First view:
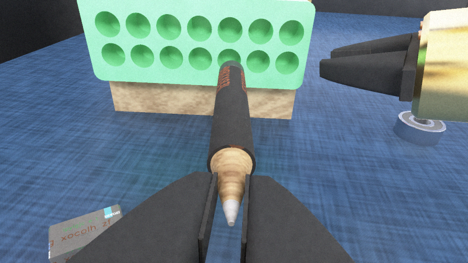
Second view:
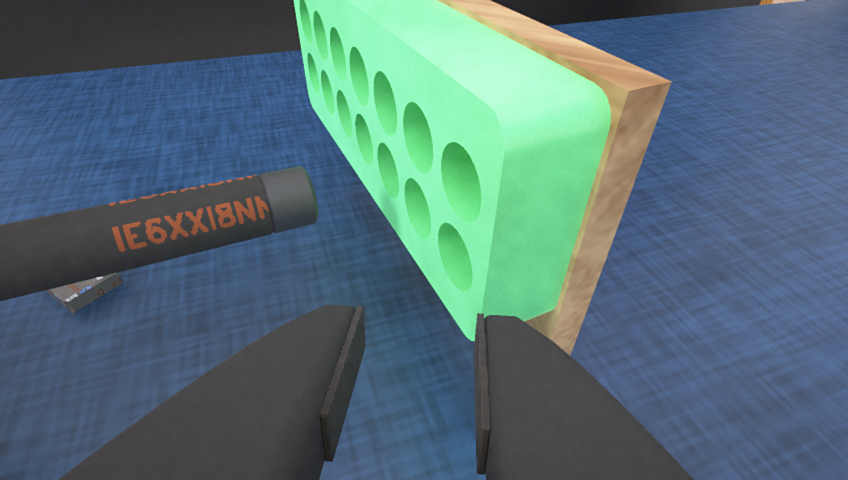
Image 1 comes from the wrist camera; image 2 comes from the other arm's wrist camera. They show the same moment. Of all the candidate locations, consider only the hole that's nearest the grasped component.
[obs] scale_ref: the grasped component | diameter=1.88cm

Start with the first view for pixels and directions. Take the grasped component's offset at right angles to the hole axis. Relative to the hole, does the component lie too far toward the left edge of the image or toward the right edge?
It lies too far toward the right edge.
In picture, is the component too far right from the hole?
Yes
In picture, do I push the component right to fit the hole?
No
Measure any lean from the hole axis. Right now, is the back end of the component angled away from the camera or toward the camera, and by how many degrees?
Toward the camera, 3 degrees
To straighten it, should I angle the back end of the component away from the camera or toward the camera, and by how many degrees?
Away from the camera, 3 degrees
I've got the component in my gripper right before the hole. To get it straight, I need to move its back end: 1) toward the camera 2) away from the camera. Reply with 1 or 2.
2
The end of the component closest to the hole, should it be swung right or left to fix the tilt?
It should be swung right.
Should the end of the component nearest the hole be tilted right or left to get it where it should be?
right
